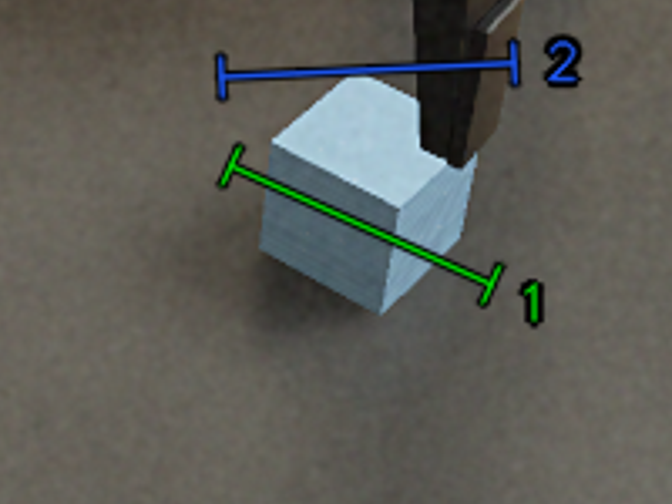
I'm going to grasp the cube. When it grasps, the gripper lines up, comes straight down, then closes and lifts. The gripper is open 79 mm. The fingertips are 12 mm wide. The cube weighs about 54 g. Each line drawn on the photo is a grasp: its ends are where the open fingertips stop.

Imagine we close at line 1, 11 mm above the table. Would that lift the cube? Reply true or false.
true
